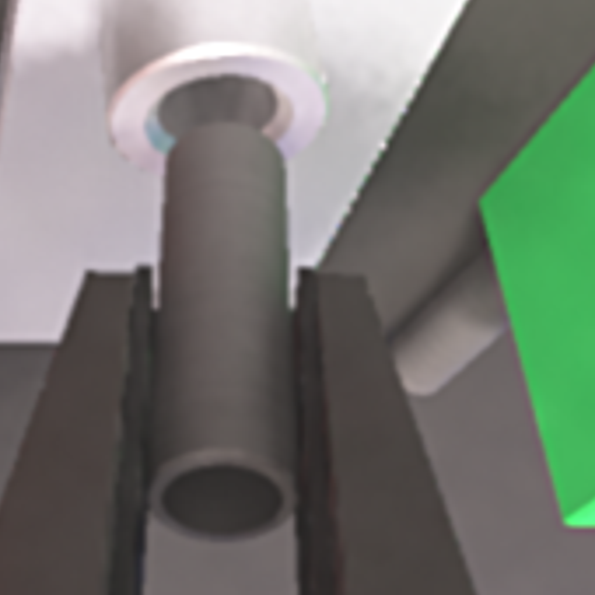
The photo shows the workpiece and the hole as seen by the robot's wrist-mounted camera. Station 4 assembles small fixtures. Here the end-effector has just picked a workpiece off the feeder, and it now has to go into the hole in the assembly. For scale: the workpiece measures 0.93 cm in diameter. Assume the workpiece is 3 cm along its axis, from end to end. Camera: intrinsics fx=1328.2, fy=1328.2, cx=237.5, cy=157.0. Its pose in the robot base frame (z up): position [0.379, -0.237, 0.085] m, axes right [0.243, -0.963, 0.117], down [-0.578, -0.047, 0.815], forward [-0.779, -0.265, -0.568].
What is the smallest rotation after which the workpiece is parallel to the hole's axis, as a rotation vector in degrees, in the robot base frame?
[10, -12, 0]

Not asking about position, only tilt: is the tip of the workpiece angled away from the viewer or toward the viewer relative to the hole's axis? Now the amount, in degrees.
15° away

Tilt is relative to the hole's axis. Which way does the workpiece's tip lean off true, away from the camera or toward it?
Away

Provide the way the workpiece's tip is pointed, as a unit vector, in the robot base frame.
[-0.21, -0.17, -0.96]

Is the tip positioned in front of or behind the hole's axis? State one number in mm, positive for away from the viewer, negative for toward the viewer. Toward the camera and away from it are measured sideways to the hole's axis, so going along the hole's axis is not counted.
0.0

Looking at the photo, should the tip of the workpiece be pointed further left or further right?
It should be pointed further left.

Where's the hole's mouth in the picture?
[219, 121]

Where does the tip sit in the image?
[225, 169]

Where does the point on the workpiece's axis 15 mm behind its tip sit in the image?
[223, 315]

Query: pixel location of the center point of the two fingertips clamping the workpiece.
[223, 319]

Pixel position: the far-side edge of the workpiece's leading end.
[229, 213]

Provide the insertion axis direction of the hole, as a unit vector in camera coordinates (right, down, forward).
[-0.12, -0.81, 0.57]

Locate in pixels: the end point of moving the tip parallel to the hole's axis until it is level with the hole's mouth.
[218, 121]

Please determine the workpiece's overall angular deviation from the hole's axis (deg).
16
